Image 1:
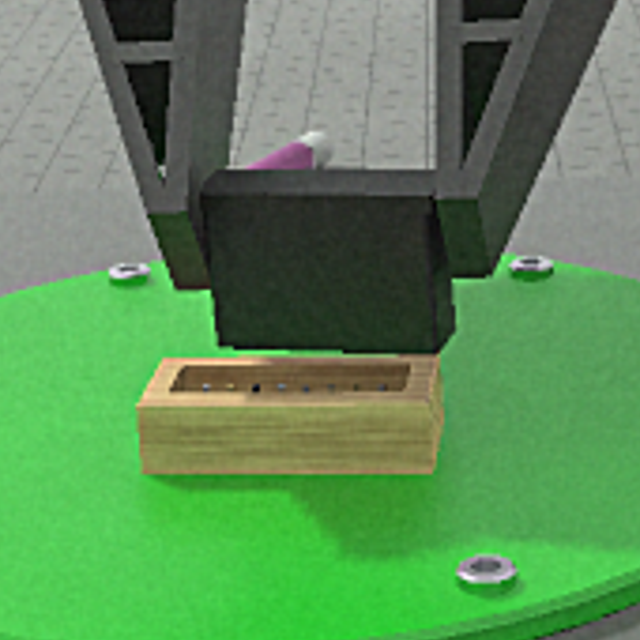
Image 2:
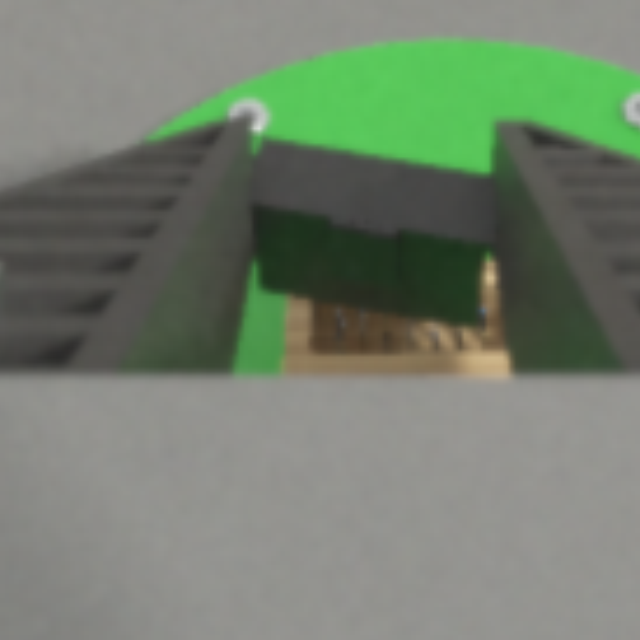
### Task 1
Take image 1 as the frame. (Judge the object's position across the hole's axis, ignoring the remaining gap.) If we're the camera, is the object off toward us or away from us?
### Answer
toward us

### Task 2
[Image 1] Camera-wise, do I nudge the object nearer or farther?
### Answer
farther

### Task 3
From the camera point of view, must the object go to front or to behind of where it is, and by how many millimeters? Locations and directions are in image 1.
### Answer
To behind, 2.9 mm

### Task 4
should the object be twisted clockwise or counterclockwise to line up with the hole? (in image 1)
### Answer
counterclockwise

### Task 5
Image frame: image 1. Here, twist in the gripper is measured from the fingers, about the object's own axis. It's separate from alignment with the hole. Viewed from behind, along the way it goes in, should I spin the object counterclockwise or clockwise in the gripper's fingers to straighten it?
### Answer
counterclockwise

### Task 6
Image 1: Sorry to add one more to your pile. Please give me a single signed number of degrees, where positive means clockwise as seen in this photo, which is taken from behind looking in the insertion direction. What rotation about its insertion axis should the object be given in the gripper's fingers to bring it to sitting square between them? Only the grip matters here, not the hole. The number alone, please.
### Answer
-11

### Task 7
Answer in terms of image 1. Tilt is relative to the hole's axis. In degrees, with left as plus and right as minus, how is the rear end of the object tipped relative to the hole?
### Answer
+2°

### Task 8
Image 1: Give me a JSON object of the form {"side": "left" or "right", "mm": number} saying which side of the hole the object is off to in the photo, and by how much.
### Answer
{"side": "right", "mm": 5.6}

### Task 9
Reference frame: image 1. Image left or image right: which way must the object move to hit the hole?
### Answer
Image left

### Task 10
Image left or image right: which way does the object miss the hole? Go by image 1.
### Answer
Image right
